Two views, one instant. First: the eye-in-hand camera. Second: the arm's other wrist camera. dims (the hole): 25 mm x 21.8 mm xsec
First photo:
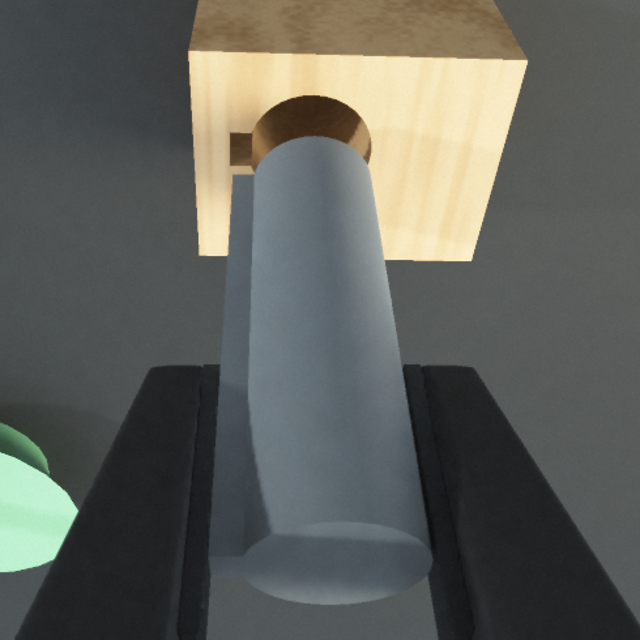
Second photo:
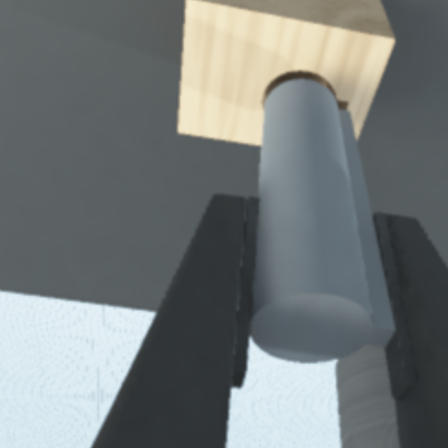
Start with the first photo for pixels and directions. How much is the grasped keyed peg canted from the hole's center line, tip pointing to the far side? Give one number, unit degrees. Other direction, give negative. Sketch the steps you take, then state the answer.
If it were straight, the grasped keyed peg would be seen about 35° from end-on
It's seen about 37° from end-on
Its rear end leans 37 - 35 = 2° to the far side, so its tip points to the near side
So: -2
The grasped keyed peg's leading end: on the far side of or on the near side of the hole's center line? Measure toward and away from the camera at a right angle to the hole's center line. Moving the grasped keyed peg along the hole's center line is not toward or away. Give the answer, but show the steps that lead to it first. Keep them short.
The first photo: tip at (311, 186), hole at (309, 151)
The second photo: tip at (300, 112), hole at (299, 103)
Let g be the gap along the axis, d the offset away from the first photo's camera, and s the offset to the right in the first photo
s ≈ -0.1 mm
In the first photo it looks 6.0 mm out along the axis: 0.53 g + 0.85 d = 6.0
In the second photo it looks 2.5 mm out along the axis: 0.56 g - 0.82 d - 0.1 s = 2.5
Solving: g = 7.7 mm, d = 2.2 mm
So: far side
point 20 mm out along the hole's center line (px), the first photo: (314, 220)
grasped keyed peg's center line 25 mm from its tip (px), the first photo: (318, 291)
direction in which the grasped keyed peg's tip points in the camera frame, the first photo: [0.00, -0.71, 0.71]
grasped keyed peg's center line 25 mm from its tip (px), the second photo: (303, 170)
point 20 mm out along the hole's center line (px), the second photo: (300, 146)
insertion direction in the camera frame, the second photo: [0.00, -0.65, 0.76]
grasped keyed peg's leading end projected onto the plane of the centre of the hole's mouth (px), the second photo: (300, 96)
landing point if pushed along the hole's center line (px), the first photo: (310, 162)
